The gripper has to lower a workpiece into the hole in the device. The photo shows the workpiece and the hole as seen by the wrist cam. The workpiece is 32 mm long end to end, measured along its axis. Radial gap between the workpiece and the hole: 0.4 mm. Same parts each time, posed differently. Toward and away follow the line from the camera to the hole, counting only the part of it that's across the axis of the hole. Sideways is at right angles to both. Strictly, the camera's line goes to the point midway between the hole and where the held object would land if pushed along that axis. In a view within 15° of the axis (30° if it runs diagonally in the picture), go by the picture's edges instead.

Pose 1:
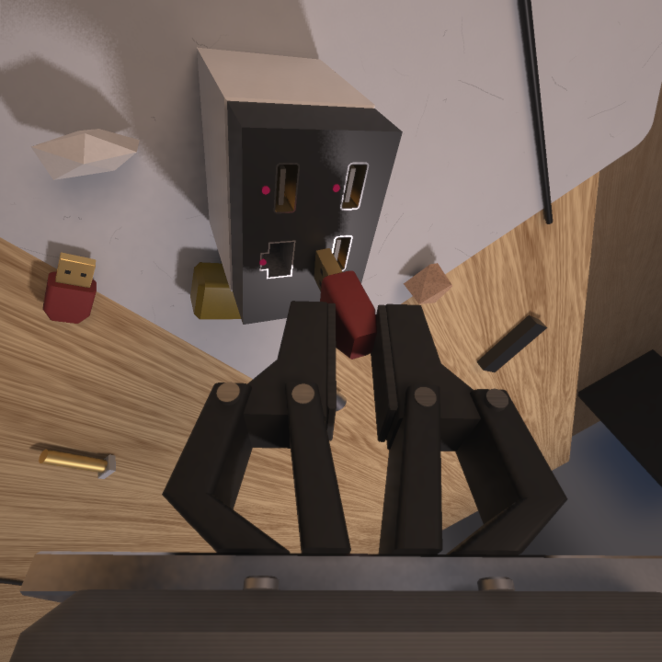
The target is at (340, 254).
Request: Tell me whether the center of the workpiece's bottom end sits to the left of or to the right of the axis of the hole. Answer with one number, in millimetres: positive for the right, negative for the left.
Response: -6.4

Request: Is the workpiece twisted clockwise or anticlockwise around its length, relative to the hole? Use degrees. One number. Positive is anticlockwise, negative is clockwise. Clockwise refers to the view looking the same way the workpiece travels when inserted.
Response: 7

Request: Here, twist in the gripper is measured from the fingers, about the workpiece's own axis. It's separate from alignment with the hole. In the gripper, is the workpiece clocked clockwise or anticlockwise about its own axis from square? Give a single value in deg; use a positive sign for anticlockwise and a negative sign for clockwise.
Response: -2
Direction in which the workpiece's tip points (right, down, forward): [-0.36, -0.78, 0.51]

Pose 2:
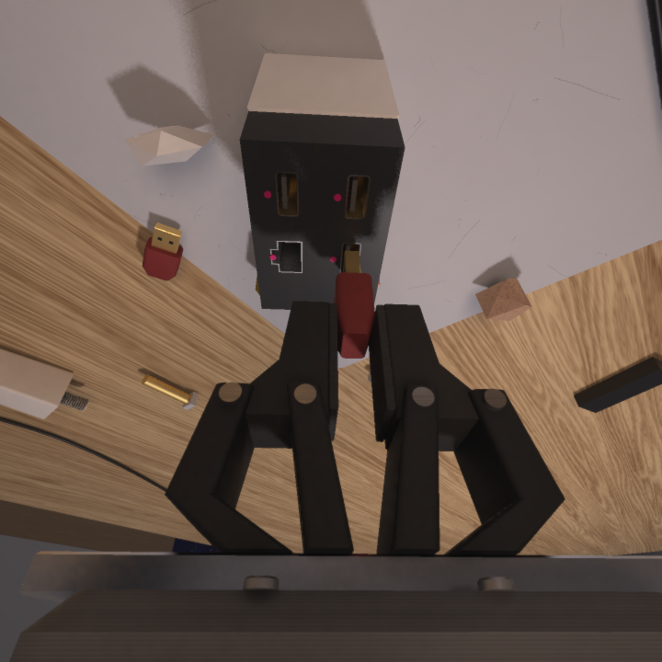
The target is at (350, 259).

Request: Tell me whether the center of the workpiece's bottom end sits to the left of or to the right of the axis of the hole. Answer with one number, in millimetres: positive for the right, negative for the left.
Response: 0.0

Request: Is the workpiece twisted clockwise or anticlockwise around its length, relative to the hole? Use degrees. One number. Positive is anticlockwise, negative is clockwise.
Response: 0

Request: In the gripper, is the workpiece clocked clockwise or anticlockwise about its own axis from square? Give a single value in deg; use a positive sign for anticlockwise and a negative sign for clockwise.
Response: 0
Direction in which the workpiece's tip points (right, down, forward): [0.00, -0.77, 0.63]

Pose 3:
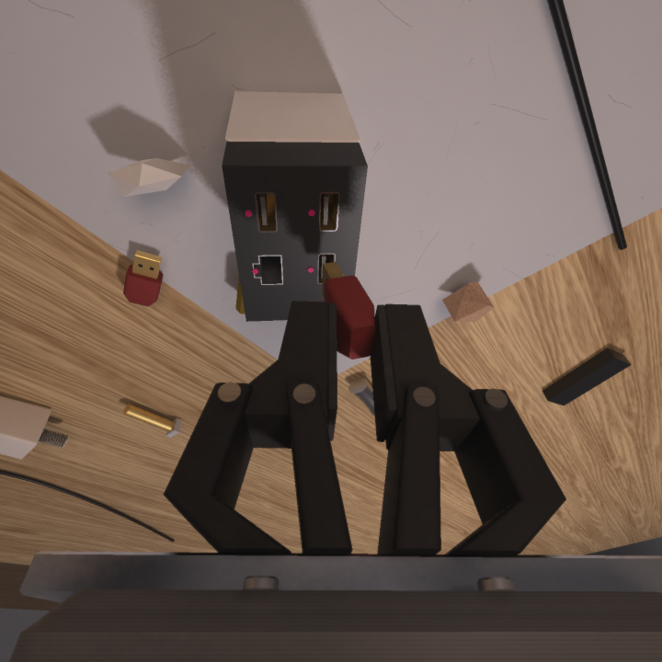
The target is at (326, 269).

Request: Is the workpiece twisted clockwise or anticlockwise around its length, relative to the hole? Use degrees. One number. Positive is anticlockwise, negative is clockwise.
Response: 0

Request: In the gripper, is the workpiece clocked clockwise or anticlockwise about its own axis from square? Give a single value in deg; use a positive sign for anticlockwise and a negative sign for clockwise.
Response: 2
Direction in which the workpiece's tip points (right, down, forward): [-0.28, -0.62, 0.73]

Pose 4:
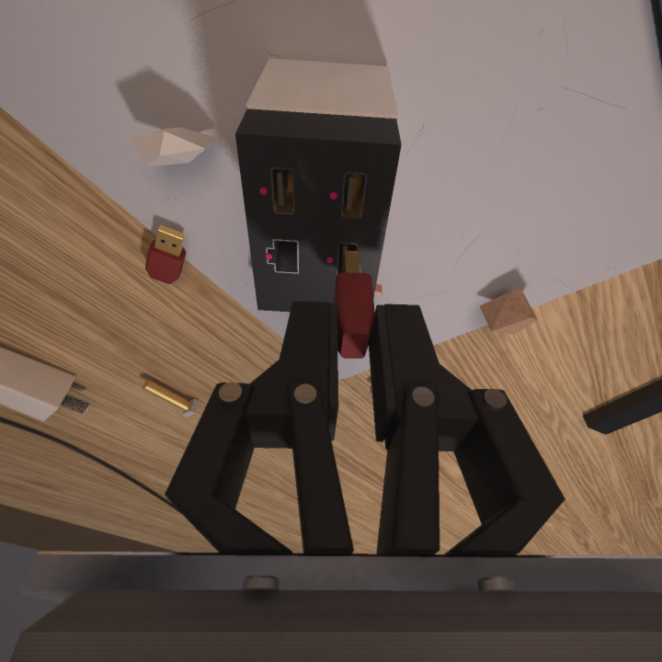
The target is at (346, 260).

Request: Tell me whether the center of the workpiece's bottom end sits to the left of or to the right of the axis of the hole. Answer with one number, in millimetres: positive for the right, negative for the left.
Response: 1.1

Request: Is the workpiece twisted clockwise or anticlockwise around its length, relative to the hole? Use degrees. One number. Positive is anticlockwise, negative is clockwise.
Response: 0

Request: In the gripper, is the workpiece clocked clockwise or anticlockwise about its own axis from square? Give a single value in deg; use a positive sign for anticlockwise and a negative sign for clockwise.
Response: 0
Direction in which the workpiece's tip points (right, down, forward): [0.00, -0.77, 0.63]

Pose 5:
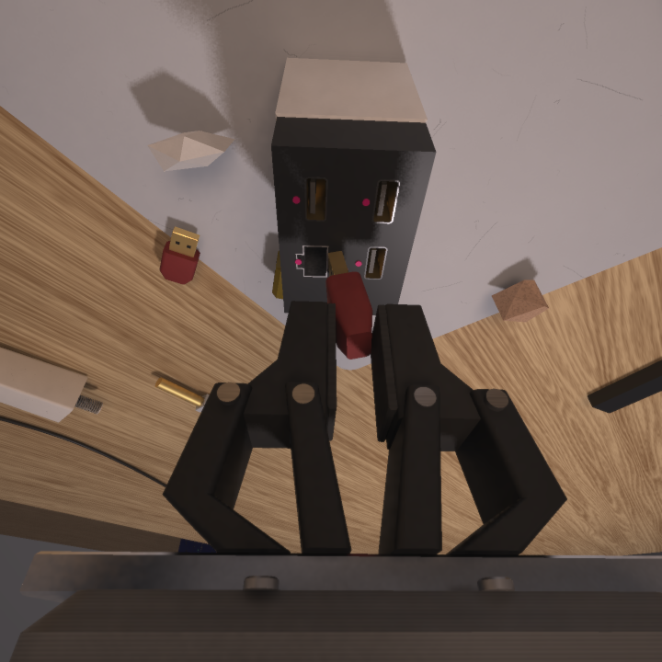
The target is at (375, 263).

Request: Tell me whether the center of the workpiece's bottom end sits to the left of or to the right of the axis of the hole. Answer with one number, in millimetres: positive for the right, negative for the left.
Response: -12.6

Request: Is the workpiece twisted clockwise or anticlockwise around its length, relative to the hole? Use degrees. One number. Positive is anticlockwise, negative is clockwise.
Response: 5

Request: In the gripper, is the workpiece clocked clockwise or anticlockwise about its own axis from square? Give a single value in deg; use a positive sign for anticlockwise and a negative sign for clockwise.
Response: 6
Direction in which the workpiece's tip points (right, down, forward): [-0.19, -0.76, 0.62]

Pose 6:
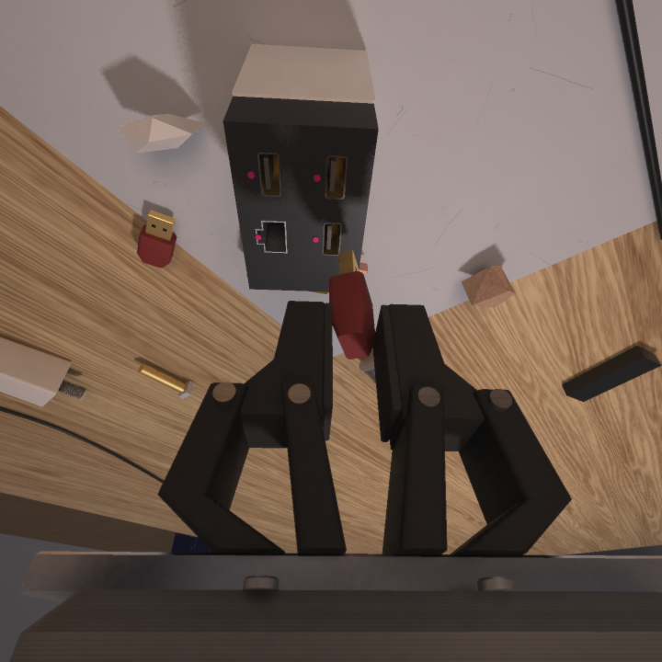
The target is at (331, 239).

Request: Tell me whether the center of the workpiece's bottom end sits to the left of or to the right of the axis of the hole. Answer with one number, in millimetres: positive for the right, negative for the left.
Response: 5.8

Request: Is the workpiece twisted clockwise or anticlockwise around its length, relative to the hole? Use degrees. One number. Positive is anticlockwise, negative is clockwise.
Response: 19

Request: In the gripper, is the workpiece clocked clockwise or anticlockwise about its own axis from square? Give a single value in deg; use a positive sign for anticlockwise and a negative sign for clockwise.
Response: 19
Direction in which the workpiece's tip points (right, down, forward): [0.00, -0.77, 0.63]

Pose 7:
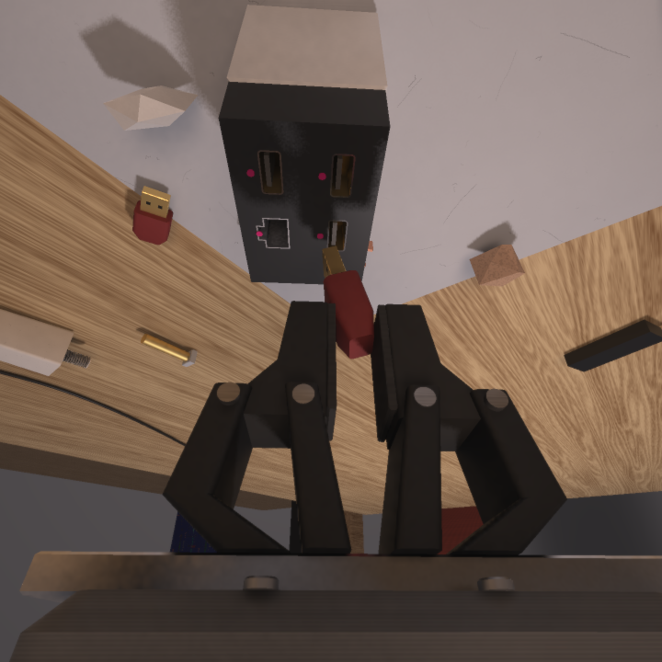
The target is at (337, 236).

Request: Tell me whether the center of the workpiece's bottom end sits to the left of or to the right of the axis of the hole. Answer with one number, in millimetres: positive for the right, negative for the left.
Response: -2.3

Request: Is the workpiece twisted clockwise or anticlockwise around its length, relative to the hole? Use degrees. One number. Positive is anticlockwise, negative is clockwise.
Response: 4

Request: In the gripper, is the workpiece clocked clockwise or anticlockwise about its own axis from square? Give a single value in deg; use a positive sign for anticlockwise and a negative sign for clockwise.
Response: 5
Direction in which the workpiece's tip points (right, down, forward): [-0.26, -0.81, 0.52]

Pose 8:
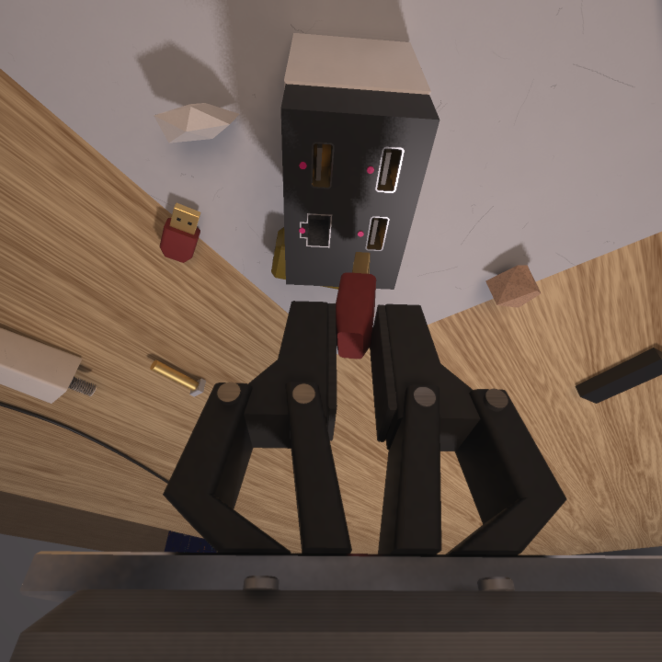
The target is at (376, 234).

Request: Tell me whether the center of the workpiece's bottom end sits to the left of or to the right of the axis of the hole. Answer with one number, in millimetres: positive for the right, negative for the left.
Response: -5.6

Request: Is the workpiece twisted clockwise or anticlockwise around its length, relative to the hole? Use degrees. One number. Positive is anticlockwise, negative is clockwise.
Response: 7

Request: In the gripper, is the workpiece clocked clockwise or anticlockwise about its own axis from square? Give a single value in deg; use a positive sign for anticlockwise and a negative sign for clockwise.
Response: 6
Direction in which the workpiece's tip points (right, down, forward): [0.15, -0.76, 0.64]
